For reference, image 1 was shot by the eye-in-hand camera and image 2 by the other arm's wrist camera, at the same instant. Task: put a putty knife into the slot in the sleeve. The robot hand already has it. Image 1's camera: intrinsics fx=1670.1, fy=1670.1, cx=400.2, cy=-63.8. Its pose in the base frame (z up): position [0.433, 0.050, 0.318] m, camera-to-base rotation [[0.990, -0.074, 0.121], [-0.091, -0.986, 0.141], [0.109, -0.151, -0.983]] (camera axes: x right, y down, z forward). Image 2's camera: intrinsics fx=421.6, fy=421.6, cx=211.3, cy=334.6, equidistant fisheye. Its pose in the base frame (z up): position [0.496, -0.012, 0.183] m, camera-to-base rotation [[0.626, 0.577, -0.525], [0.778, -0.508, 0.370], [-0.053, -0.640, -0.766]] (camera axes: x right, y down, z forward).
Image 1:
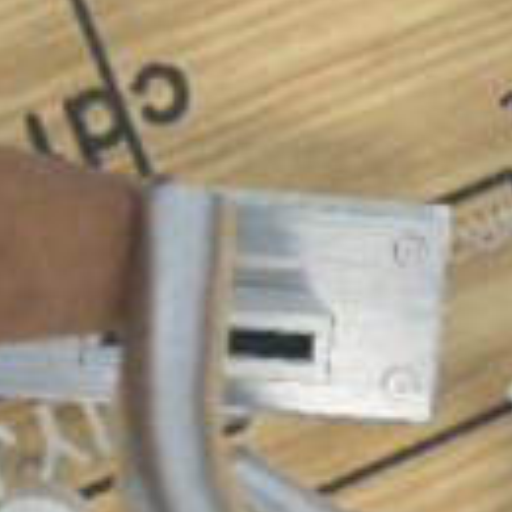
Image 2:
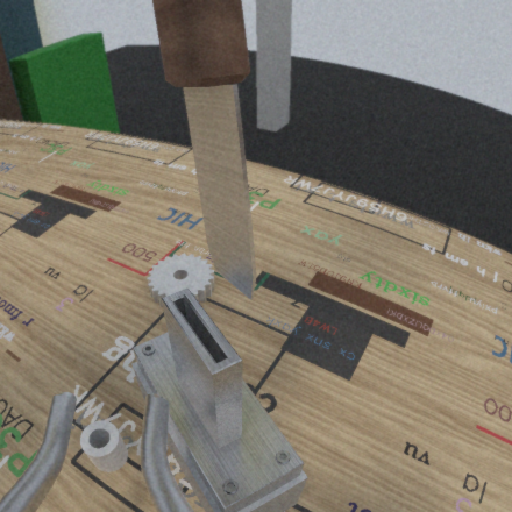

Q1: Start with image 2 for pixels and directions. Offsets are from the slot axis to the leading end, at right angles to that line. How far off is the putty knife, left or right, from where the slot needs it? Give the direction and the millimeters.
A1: 10.2 mm right
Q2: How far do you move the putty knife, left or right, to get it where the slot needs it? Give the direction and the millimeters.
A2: 10.2 mm left
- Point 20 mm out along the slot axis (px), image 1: [207, 355]
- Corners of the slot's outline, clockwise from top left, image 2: [173, 299], [183, 295], [227, 356], [216, 361]
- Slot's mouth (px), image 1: [207, 340]
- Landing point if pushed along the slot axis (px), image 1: [218, 252]
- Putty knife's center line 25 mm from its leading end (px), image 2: [222, 197]
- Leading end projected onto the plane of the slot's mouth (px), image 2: [233, 311]
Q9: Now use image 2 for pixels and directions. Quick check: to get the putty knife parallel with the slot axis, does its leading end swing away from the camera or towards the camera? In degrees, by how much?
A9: 12.0 degrees away
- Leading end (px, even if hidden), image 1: [218, 256]
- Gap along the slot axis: 11.0 mm
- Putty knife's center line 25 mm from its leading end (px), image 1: [170, 253]
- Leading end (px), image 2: [232, 283]
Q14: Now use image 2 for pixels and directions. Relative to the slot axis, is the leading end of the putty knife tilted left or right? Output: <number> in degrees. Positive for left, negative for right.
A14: -3.9
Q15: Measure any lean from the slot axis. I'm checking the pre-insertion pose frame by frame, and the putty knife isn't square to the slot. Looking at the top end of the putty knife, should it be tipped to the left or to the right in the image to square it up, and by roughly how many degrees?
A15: To the right, about 3.9°
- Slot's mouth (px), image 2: [198, 326]
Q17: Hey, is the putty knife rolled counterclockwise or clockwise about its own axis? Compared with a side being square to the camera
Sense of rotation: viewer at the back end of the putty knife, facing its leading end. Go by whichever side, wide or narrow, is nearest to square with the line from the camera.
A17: Counterclockwise
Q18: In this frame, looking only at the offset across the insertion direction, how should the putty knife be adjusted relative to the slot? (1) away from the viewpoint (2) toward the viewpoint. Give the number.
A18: 2
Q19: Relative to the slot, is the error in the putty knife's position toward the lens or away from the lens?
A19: Away from the lens
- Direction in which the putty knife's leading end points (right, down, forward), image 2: [0.13, 0.78, 0.61]
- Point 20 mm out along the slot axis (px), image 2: [192, 273]
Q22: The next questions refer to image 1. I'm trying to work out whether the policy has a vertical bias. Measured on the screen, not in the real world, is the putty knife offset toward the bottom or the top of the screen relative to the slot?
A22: Top
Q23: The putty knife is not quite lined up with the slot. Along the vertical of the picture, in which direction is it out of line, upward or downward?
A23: Upward
